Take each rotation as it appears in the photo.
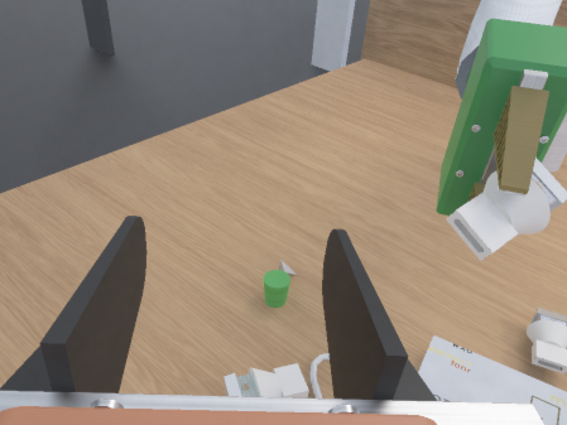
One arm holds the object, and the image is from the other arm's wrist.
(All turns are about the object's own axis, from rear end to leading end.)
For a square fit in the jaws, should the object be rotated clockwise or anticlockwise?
anticlockwise
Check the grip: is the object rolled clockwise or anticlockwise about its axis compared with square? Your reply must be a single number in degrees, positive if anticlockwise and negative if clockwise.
-22
